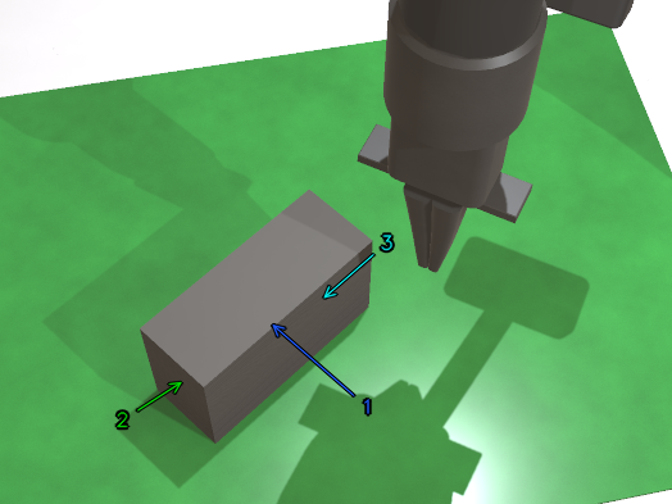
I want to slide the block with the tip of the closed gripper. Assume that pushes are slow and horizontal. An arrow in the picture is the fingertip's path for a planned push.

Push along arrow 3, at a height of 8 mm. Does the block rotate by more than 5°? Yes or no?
No
